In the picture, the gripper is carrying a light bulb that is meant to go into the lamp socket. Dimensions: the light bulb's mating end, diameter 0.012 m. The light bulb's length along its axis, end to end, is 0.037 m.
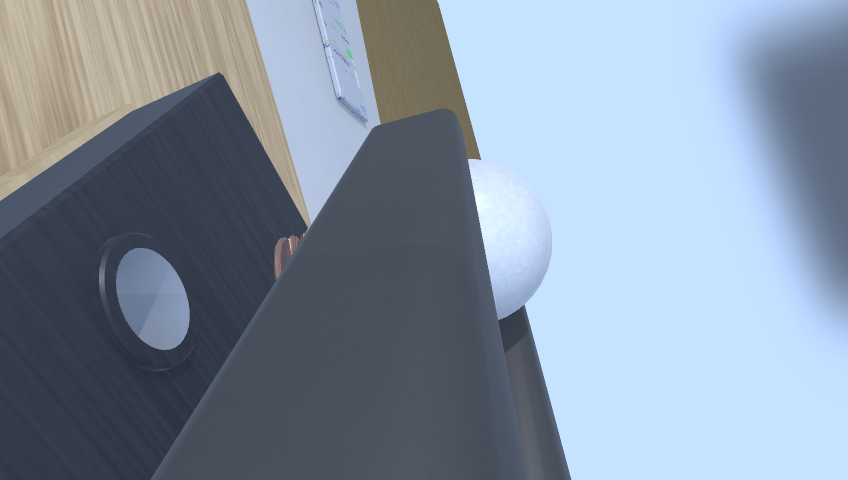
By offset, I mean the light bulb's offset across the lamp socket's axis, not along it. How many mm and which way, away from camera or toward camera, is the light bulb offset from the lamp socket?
13.0 mm away from the camera.
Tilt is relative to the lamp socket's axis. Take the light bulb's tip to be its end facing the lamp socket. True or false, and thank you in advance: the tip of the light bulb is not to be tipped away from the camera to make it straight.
False
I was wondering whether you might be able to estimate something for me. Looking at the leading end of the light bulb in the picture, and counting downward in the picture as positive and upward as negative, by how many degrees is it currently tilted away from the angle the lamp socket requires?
-8°
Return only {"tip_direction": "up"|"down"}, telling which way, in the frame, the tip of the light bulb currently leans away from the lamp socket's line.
{"tip_direction": "up"}
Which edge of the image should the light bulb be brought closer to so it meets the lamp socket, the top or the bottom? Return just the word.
top
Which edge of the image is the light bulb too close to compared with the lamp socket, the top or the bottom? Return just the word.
bottom
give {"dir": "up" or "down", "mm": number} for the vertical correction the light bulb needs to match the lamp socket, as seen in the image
{"dir": "up", "mm": 3.5}
